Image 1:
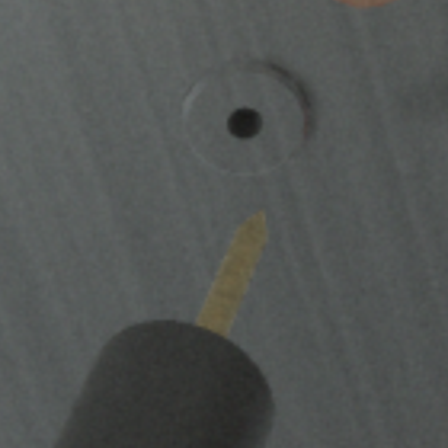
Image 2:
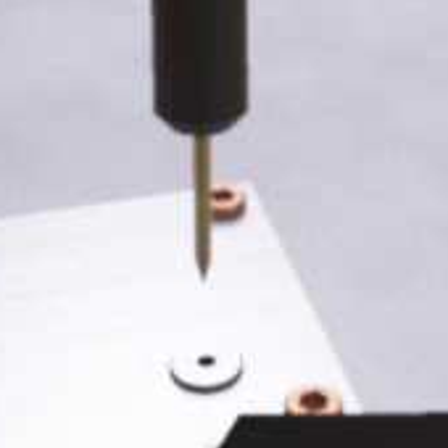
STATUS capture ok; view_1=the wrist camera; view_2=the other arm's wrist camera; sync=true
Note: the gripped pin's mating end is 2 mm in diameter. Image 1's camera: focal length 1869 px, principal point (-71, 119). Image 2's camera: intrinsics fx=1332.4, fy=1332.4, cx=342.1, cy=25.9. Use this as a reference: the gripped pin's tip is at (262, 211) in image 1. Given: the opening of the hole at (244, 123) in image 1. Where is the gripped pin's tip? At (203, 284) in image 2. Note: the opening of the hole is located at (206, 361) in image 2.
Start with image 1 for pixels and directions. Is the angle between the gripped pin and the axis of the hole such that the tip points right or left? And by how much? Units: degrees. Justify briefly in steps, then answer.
Tip at (262, 211)
20 mm back along its center line: (183, 394)
If it were straight, that would be at (270, 399)
The difference has a component of 87.0 px left
At about 18.2 px/mm, that's 87.0 / 18.2 = 4.8 mm
Its tail end leans asin(4.8 / 20) = 14° that way, so its tip points right
Answer: right, 14 degrees

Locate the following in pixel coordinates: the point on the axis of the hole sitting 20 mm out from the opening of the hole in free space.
(250, 280)

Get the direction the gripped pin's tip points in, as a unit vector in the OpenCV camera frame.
[0.36, -0.47, 0.80]

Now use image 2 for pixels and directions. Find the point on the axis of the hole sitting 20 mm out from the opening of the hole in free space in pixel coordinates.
(203, 219)

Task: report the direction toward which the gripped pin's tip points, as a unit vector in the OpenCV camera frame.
[-0.01, 0.98, 0.20]

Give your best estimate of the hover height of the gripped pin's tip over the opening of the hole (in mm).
11.8 mm

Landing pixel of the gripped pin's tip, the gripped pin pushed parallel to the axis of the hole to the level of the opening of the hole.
(205, 366)

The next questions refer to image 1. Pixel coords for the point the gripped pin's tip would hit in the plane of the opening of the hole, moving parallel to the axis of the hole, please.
(258, 124)

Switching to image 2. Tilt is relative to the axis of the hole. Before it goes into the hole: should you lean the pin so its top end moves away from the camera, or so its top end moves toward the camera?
toward
